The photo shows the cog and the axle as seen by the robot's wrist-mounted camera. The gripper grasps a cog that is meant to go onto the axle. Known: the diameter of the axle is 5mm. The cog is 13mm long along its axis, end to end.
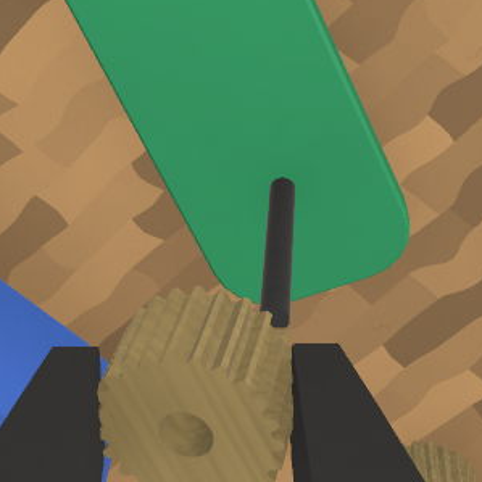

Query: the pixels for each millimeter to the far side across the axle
5.0
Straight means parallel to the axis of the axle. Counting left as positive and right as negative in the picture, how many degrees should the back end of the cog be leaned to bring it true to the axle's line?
-9°
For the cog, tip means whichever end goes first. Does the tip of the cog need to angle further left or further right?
Further left
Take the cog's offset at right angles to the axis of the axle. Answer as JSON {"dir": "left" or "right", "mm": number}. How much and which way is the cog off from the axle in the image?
{"dir": "left", "mm": 8.3}
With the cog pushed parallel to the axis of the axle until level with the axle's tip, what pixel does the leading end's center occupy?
[230, 231]
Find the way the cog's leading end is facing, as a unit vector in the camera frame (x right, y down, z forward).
[0.25, -0.40, 0.88]
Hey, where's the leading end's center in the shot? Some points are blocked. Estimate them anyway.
[212, 362]
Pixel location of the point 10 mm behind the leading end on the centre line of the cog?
[192, 415]
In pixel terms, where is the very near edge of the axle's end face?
[275, 307]
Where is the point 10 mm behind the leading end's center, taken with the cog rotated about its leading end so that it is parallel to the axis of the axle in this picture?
[205, 417]
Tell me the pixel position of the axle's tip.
[274, 319]
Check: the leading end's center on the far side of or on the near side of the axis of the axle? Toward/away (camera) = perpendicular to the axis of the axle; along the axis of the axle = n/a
near side
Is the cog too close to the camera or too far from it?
Too close
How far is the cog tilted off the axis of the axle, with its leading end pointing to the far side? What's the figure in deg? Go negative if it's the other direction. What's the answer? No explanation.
-1
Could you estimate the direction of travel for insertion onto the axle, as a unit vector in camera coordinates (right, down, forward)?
[0.10, -0.41, 0.91]
